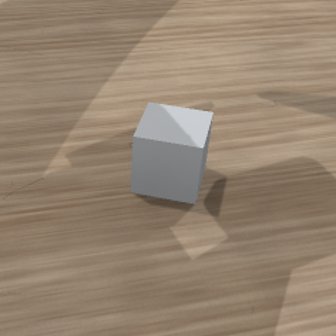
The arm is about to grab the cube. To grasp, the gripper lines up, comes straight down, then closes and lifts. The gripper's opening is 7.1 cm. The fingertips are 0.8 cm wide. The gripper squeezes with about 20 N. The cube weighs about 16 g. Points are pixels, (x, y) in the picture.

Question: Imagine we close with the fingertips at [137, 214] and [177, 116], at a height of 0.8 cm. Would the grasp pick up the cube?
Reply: Yes
